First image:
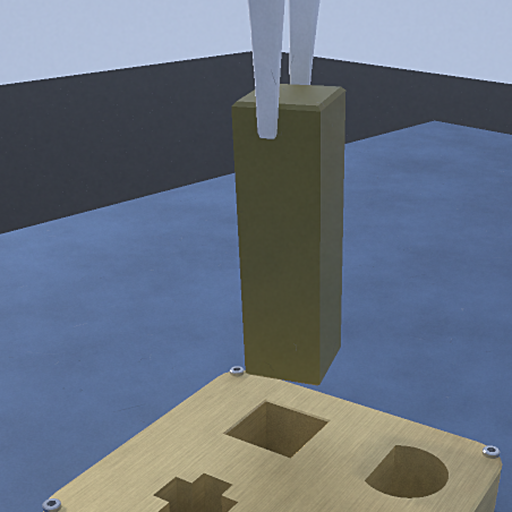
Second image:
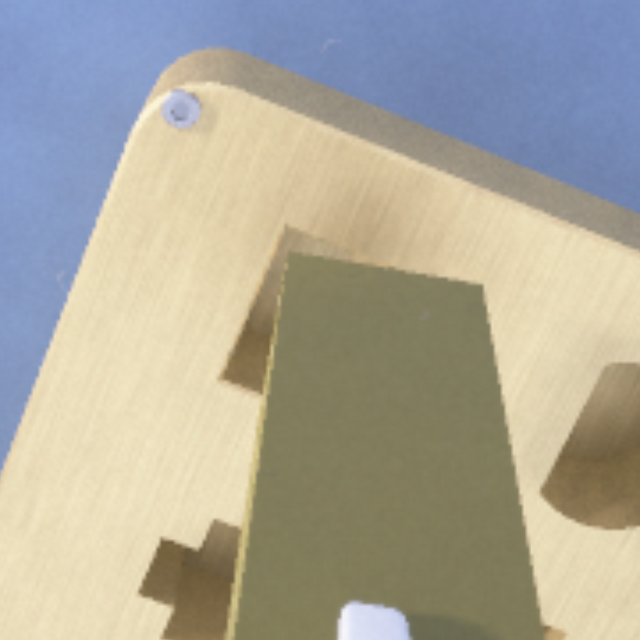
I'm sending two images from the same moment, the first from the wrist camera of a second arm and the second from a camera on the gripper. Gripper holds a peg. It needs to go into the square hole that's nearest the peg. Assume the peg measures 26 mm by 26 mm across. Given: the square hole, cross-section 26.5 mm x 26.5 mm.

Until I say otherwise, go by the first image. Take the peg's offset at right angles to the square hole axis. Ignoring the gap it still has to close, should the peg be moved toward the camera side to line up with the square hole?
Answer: Yes

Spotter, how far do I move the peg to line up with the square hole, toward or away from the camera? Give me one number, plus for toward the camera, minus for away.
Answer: +6 mm

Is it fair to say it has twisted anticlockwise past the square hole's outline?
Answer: Yes

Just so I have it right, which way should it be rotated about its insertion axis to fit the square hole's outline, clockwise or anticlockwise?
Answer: Clockwise

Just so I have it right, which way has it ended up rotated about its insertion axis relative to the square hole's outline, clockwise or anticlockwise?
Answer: Anticlockwise

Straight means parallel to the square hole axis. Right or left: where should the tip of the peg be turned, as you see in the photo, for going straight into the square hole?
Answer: left

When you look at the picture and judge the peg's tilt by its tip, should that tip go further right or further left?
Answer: The tip should go further left.

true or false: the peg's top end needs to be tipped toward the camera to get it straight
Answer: false

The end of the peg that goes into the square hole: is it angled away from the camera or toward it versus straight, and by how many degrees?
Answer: Away from the camera, 2°

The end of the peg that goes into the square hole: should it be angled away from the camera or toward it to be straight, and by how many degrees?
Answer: Toward the camera, 2°

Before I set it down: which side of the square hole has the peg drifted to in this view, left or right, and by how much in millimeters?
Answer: Right, 5 millimeters

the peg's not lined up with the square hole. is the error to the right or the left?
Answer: to the right

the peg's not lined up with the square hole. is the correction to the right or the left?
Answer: to the left
